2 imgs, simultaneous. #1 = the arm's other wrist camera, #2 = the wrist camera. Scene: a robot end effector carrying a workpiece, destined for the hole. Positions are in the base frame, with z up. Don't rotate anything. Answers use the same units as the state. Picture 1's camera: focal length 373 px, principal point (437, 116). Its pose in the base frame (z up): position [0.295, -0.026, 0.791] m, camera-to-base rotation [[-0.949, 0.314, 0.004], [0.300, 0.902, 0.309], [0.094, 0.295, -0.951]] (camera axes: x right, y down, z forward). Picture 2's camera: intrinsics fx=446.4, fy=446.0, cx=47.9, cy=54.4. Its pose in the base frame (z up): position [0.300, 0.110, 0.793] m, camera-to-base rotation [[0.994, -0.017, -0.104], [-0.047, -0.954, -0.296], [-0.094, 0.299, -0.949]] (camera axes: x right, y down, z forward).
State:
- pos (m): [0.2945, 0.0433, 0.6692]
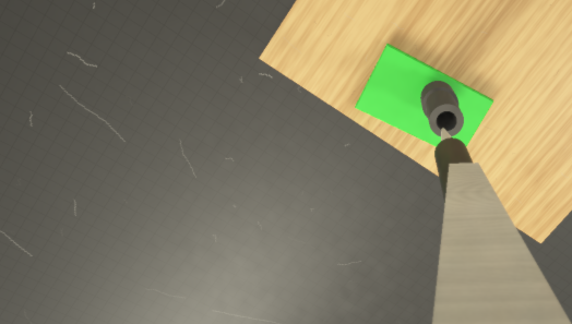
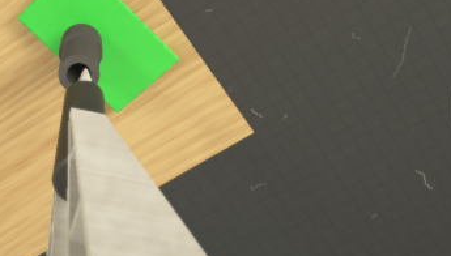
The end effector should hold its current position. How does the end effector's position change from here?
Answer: [0.0000, 0.0000, 0.0000]

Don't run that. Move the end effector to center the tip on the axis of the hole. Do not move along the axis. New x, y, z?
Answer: [0.2913, 0.0404, 0.6692]
